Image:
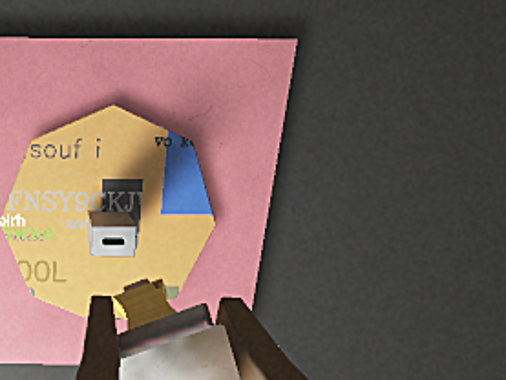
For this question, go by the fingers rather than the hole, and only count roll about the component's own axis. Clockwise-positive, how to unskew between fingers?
+22.7°

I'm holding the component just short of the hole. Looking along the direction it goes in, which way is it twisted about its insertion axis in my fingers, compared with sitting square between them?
Counterclockwise

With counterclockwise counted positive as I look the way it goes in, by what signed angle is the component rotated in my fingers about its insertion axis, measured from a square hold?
22.7°

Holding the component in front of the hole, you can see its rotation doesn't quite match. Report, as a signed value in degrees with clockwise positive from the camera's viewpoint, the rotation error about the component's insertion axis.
-22.7 degrees

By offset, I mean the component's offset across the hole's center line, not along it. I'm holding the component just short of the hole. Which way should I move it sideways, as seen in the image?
Left.

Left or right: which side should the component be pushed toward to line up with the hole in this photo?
left
